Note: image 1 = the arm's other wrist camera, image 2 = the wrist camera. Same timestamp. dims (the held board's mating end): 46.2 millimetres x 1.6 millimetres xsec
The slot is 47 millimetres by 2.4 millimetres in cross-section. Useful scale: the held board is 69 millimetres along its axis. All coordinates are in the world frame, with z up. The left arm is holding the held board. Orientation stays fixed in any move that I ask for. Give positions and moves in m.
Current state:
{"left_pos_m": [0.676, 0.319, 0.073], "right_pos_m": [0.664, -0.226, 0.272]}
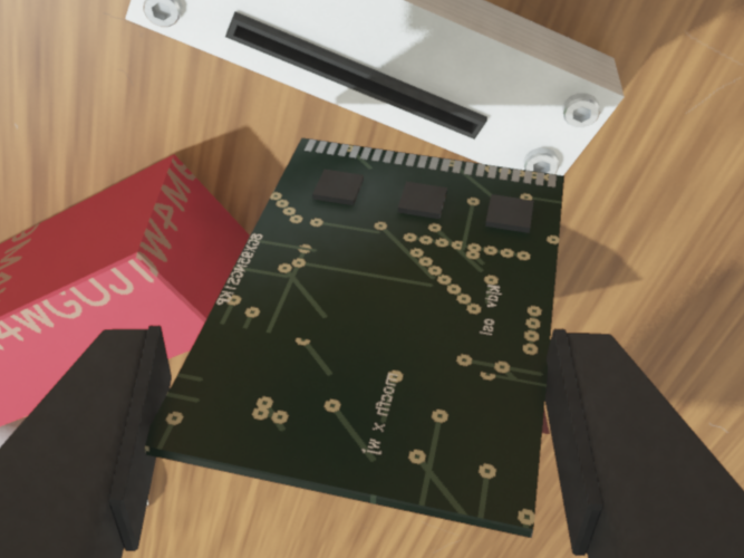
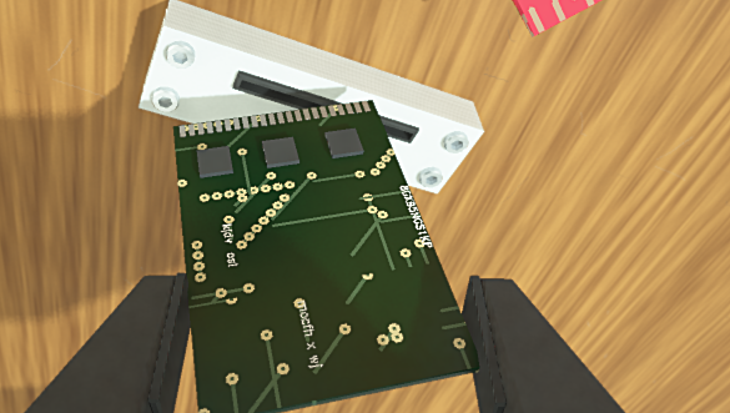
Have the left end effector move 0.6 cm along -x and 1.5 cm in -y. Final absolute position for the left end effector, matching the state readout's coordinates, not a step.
[0.670, 0.304, 0.073]
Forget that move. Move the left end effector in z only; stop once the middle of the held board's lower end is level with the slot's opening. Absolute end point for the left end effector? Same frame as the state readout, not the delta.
[0.676, 0.319, 0.062]
